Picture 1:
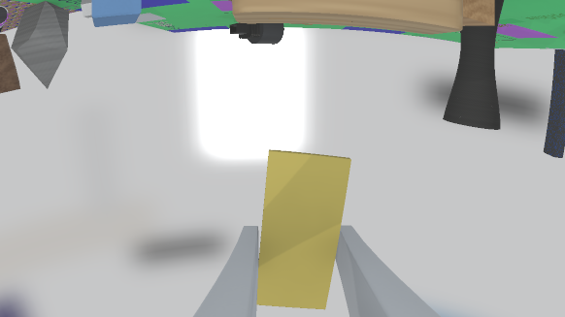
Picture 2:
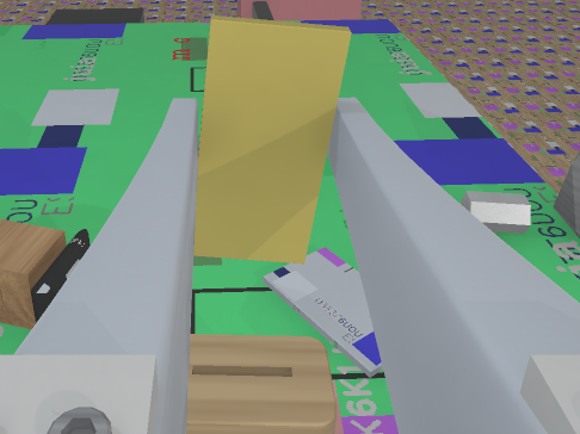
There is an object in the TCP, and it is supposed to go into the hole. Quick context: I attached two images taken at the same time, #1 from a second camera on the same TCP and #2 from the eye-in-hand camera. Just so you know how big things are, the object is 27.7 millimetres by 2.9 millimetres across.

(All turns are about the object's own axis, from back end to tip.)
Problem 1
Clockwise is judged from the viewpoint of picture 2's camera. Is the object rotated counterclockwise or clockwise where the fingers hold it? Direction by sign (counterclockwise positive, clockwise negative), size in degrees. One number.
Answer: 0
